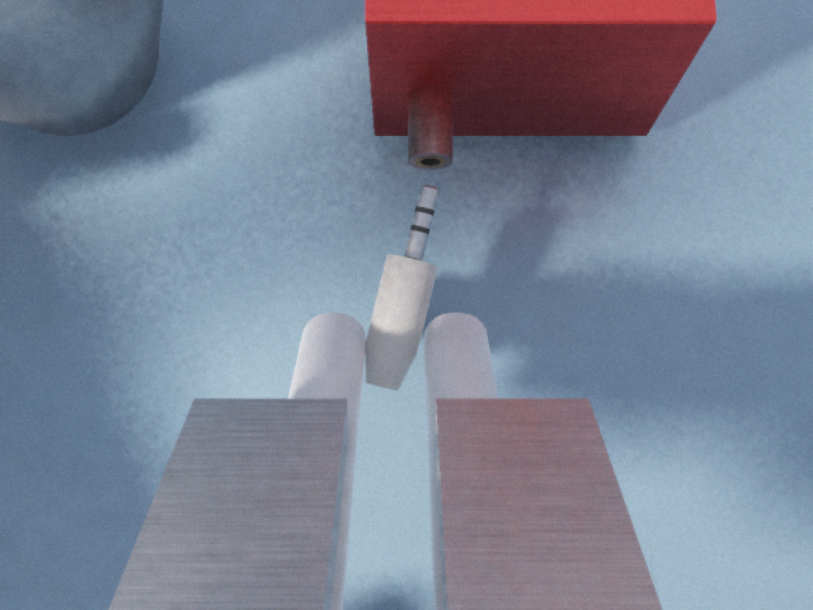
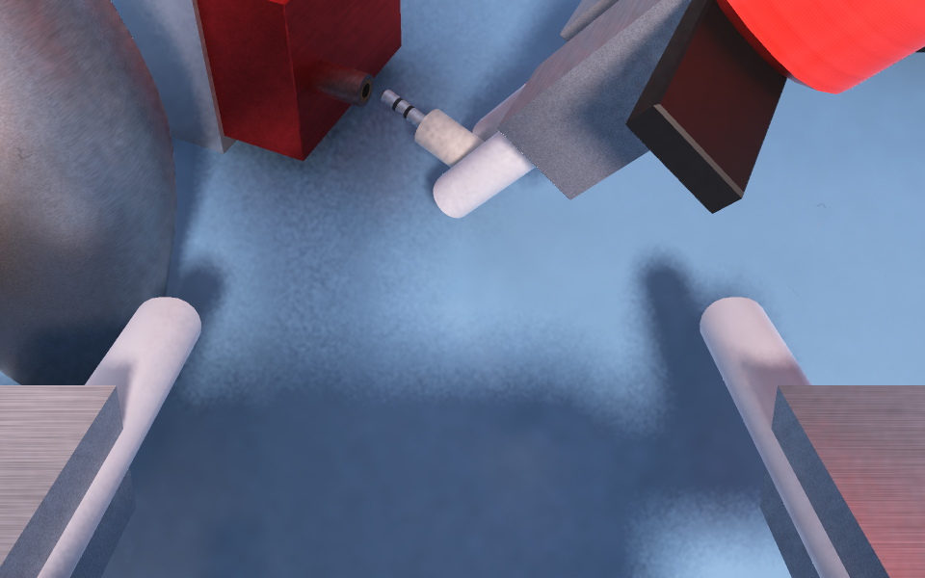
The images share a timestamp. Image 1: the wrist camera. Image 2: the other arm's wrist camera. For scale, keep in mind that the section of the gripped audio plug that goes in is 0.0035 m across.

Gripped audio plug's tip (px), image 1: [430, 186]
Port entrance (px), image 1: [430, 161]
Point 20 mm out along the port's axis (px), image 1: [431, 266]
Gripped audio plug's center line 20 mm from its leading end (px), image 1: [404, 292]
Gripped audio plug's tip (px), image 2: [383, 94]
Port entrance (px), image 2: [365, 90]
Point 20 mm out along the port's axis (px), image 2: [439, 112]
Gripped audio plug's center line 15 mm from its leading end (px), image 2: [430, 128]
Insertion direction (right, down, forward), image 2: [-0.91, -0.32, 0.26]
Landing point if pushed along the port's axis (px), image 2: [365, 88]
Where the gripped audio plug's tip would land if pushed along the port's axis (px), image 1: [430, 160]

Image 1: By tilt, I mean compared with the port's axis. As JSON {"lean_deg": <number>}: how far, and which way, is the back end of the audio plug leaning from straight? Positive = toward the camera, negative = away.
{"lean_deg": -11.2}

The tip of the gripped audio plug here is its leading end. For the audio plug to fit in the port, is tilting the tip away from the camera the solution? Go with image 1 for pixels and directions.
Yes

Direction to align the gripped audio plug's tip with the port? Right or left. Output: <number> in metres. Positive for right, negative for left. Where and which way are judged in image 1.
0.0000

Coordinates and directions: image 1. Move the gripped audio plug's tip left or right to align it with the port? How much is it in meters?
0.0000 m

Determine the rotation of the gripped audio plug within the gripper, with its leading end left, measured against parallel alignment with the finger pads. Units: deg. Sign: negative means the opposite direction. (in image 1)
-13.7

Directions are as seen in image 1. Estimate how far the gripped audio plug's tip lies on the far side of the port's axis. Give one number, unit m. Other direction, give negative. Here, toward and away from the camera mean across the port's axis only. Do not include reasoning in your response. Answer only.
-0.0005

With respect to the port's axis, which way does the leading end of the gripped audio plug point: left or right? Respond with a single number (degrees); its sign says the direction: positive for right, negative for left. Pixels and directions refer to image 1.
14.0

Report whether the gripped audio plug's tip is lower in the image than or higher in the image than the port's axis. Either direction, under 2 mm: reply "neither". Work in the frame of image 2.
neither

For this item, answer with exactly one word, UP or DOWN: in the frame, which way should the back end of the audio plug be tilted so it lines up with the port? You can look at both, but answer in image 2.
UP

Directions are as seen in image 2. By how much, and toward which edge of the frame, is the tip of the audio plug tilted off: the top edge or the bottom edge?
17.5° toward the top edge
